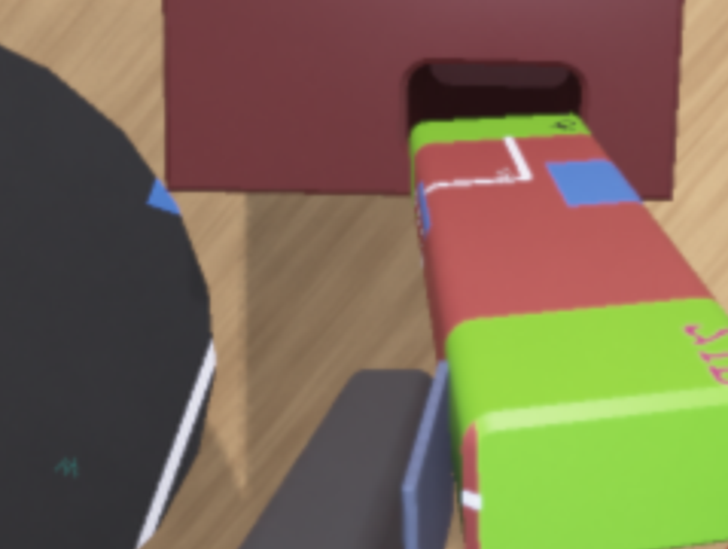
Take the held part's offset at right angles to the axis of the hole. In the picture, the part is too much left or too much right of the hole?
Too much right

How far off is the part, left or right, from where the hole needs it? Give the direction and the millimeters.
1.2 mm right

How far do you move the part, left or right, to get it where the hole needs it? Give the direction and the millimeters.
1.2 mm left

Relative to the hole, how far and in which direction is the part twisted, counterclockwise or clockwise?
It's twisted 3° counterclockwise.

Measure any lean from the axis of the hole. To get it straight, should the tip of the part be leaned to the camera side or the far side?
Lean it 3° to the camera side.

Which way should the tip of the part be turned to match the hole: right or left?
Right

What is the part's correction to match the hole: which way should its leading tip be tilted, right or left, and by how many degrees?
Right, 8 degrees
